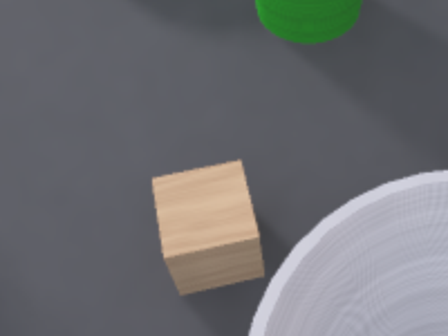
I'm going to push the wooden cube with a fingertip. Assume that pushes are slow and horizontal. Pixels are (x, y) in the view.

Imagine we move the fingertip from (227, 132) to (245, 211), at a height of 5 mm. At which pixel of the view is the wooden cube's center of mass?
(210, 228)

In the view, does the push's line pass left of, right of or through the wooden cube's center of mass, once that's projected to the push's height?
Right of it

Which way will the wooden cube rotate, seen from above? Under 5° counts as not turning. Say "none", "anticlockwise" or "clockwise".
clockwise
